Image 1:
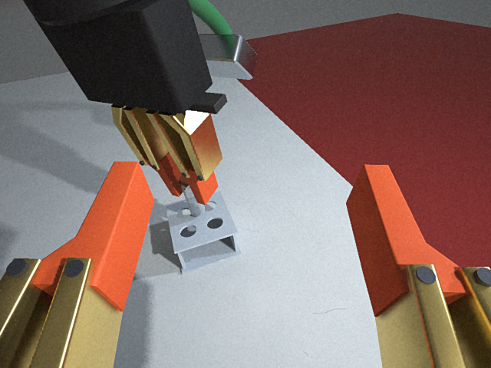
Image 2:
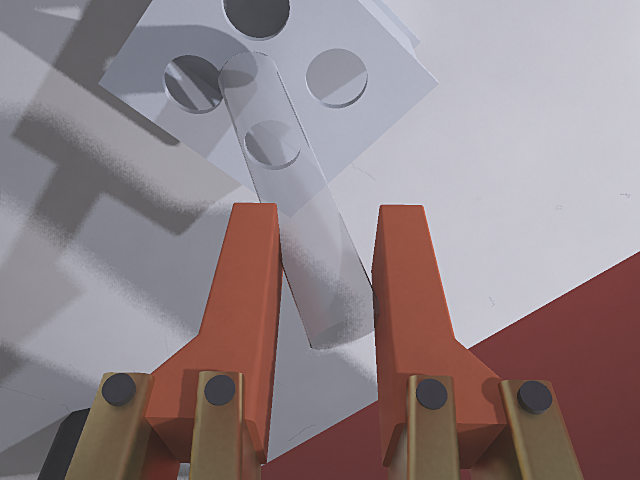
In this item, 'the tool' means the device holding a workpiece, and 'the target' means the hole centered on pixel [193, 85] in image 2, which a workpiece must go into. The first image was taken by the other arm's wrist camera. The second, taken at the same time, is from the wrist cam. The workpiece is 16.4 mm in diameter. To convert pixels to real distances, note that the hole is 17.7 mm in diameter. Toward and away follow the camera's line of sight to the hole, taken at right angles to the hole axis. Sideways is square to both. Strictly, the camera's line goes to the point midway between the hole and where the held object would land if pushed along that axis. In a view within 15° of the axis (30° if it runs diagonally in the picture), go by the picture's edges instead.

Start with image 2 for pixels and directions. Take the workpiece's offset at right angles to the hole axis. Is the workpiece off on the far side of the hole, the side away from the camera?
No

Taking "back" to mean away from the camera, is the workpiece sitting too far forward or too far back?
too far forward

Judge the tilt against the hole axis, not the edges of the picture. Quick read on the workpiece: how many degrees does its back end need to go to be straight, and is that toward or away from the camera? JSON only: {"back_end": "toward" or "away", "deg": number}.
{"back_end": "toward", "deg": 10}

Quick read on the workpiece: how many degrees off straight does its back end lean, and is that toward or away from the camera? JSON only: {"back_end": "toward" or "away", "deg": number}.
{"back_end": "away", "deg": 10}

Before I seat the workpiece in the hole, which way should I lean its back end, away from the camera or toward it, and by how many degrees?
Toward the camera, by 10 degrees.

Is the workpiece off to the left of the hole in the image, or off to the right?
It's off to the right.

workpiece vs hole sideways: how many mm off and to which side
12.3 mm, right

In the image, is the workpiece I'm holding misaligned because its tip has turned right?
No
